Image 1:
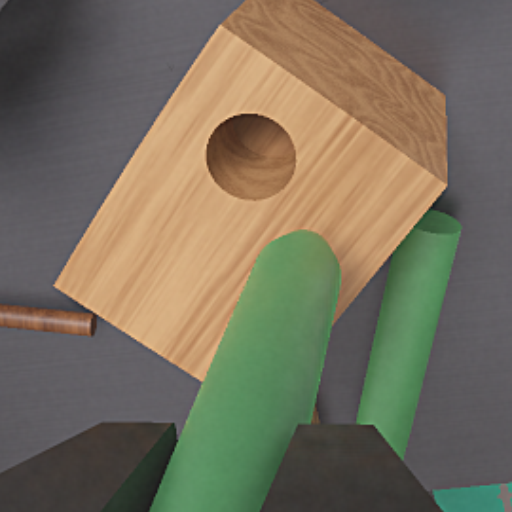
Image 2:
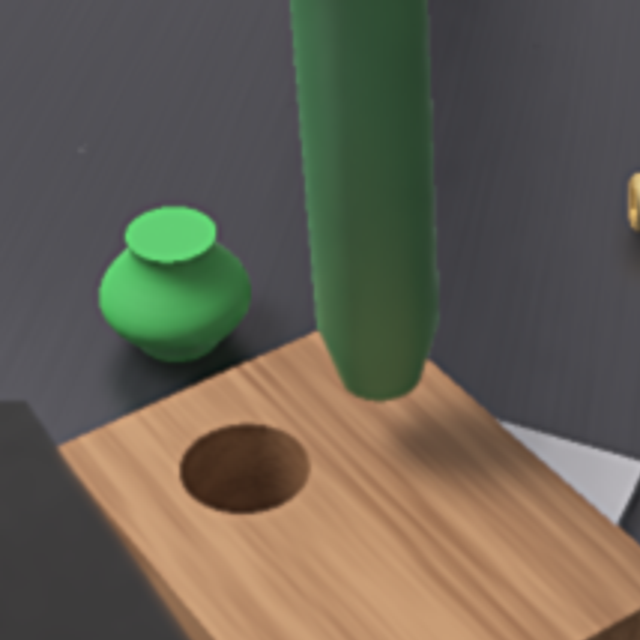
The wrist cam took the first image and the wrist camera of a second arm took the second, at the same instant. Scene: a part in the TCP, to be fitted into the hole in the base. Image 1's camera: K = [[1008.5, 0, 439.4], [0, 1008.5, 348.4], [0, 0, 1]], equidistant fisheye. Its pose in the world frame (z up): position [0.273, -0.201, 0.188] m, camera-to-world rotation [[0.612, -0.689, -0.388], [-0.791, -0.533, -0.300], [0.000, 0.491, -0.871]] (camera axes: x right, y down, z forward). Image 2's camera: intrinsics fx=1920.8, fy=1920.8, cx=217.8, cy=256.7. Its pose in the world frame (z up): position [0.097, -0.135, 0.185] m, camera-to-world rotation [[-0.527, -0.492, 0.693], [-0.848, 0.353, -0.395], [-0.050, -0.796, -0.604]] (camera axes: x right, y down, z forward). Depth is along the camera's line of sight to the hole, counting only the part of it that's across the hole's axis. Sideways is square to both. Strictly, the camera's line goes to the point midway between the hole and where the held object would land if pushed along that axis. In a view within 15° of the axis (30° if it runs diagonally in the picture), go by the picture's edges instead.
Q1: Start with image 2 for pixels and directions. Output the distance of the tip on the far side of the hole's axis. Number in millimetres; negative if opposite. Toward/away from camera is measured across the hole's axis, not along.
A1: 3.8

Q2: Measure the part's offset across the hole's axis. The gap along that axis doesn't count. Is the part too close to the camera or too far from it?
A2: Too far

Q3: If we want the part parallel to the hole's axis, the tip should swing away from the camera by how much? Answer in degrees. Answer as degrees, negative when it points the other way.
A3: 1.0

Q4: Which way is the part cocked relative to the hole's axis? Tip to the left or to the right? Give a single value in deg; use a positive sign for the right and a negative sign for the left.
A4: 2.6

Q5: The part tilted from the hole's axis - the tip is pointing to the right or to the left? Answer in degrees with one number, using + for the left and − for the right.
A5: -2.6
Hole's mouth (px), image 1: (250, 157)
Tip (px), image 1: (303, 256)
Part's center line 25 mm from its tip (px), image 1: (278, 334)
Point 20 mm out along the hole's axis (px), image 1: (223, 208)
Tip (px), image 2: (381, 375)
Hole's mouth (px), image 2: (244, 467)
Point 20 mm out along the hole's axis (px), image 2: (235, 314)
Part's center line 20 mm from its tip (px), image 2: (371, 211)
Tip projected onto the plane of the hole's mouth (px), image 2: (380, 439)
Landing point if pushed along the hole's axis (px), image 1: (311, 232)

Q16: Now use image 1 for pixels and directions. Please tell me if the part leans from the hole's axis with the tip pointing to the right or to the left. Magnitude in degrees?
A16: 1.1° right
